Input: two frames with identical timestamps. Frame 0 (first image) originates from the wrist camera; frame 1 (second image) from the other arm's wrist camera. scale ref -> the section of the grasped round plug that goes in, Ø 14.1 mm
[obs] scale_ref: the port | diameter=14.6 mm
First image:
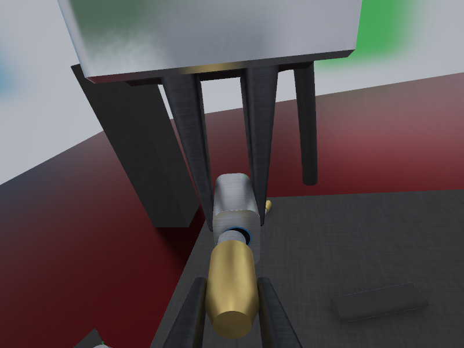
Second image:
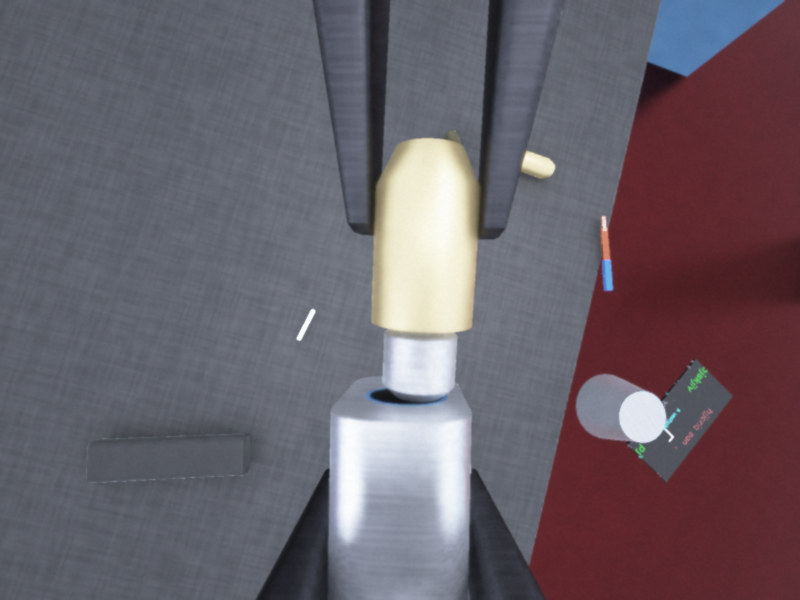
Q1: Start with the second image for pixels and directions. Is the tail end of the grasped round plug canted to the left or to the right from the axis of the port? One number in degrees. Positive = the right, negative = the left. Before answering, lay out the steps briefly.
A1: Tip at (417, 392)
30 mm back along its center line: (425, 239)
If it were straight, that would be at (420, 241)
The difference has a component of 4.5 px to the right
At about 5.19 px/mm, that's 4.5 / 5.19 = 0.9 mm
Its tail end leans asin(0.9 / 30) = 2° that way, so its tip points to the left
Final answer: 2
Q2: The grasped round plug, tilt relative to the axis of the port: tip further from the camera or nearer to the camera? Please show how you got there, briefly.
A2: Tip at (417, 392)
30 mm back along its center line: (425, 239)
If it were straight, that would be at (420, 241)
The difference has a component of 3.3 px nearer to the camera
At about 0.93 px/mm, that's 3.3 / 0.93 = 3.5 mm
Its tail end leans asin(3.5 / 30) = 7° that way, so its tip points further from the camera
Final answer: further
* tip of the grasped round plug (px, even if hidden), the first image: (231, 239)
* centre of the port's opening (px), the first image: (236, 239)
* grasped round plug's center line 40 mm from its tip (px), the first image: (232, 308)
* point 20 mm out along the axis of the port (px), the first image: (238, 270)
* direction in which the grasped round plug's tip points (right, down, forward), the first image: [-0.01, -0.34, 0.94]
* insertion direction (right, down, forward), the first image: [-0.04, -0.45, 0.89]
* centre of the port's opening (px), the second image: (406, 395)
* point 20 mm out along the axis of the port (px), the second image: (408, 295)
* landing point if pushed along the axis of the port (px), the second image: (417, 396)
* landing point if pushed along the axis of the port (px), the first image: (231, 238)
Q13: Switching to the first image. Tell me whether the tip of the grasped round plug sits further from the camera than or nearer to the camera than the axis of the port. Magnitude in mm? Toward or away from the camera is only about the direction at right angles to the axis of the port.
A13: nearer, 0.4 mm
